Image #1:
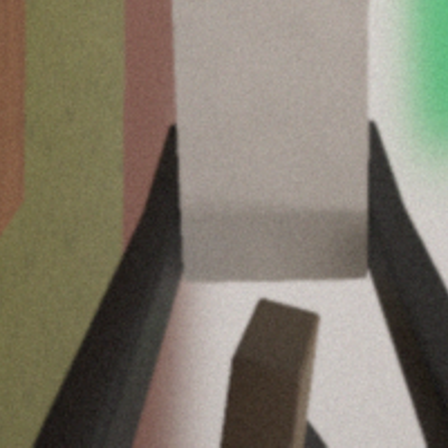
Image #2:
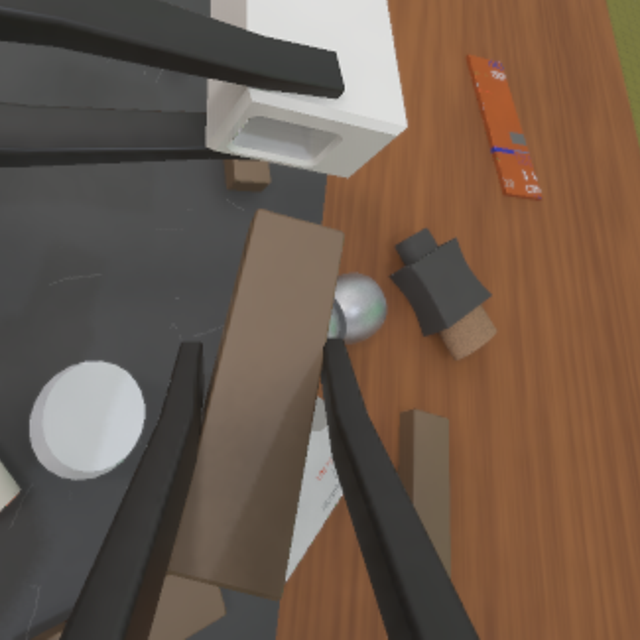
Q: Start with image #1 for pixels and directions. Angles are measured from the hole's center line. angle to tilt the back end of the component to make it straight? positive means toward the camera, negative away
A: -11°

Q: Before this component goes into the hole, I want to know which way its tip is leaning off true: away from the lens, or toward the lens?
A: Away from the lens

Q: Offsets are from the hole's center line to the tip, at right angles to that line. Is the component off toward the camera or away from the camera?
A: away from the camera

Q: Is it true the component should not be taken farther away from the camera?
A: Yes

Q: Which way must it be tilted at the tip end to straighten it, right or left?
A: left

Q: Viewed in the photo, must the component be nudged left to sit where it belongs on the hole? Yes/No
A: Yes

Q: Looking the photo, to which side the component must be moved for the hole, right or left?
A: Left
